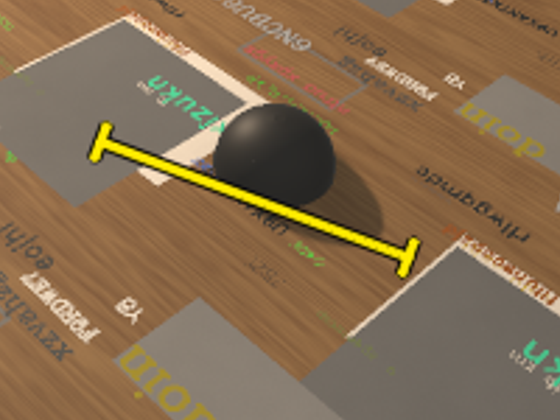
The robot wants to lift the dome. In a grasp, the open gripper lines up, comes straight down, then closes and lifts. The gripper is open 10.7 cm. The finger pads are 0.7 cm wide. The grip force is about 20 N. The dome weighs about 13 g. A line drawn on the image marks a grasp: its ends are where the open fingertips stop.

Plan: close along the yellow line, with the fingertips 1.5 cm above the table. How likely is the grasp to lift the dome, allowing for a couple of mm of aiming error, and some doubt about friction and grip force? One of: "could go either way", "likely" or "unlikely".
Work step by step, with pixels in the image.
Open fingertips: [100, 141] and [408, 257]
Way in: clear.
Between the pads: nothing. They close 1.3 cm to the side of it.
Answer: unlikely
